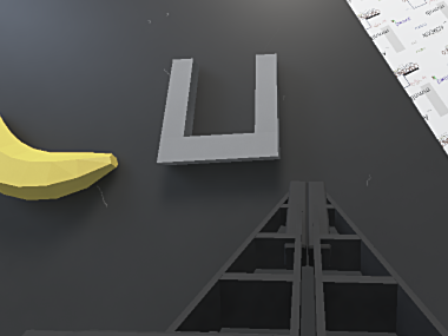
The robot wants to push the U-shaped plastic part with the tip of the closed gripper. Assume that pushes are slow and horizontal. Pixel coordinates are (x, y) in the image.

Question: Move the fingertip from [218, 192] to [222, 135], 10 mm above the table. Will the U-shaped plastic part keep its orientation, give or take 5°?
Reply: Yes
